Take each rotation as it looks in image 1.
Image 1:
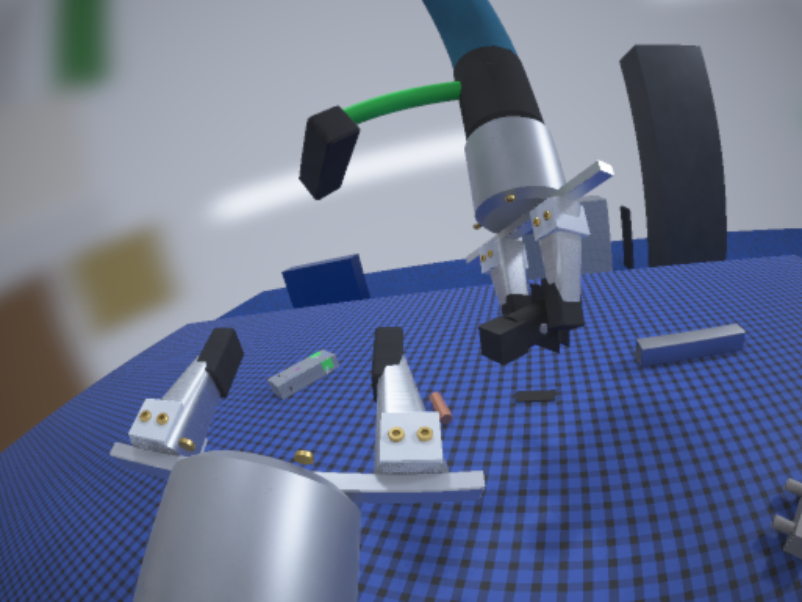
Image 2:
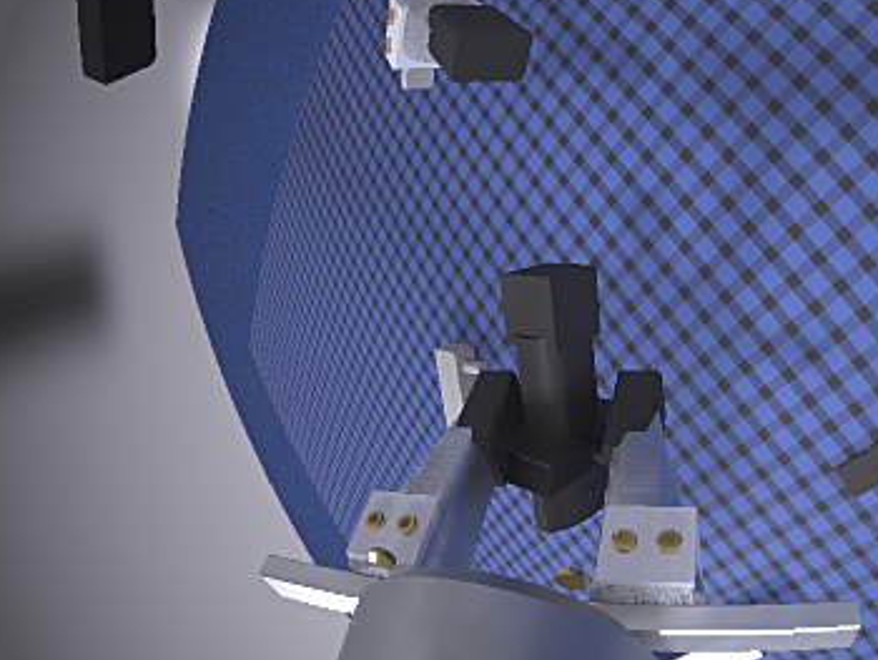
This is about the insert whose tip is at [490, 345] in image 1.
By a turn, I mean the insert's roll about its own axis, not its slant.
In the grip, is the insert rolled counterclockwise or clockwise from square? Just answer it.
clockwise
